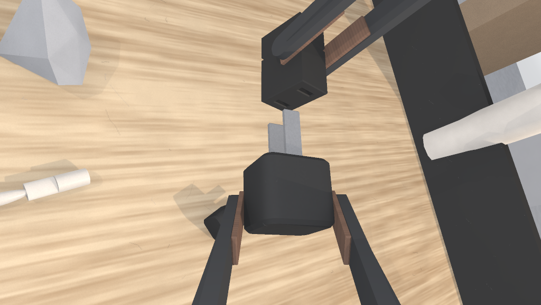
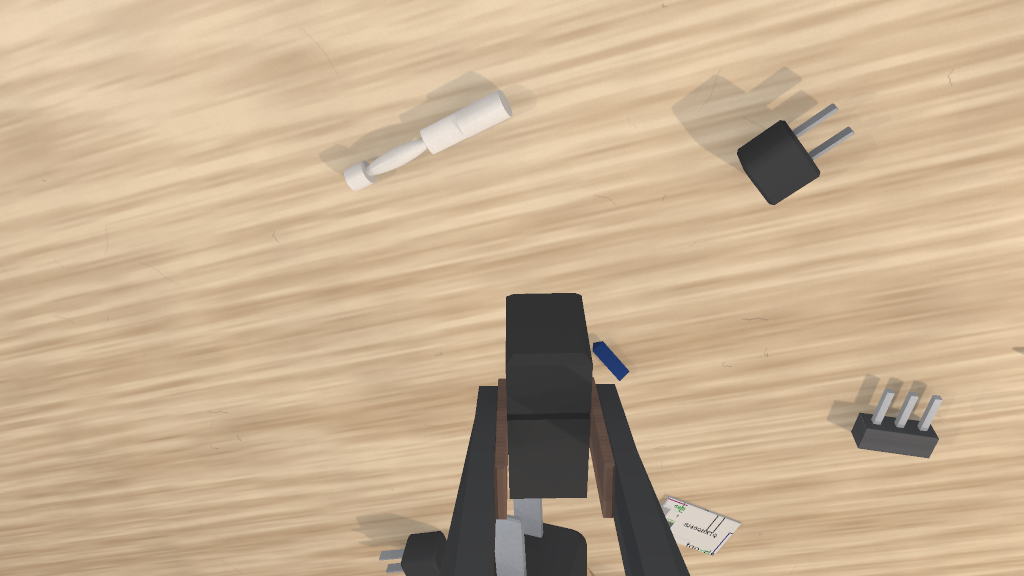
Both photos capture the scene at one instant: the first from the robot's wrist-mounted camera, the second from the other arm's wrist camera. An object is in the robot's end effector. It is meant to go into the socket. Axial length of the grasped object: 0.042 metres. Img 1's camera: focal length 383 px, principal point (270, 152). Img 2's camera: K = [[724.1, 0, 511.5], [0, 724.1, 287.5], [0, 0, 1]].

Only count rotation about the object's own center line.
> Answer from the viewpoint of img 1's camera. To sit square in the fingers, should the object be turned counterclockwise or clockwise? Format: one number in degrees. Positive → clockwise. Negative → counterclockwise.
-26
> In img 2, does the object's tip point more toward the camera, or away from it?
toward
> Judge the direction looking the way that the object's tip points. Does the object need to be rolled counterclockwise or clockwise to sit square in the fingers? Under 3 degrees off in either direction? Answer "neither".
counterclockwise
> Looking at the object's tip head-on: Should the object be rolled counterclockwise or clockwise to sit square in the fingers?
clockwise
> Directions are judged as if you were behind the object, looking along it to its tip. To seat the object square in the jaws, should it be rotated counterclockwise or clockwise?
counterclockwise
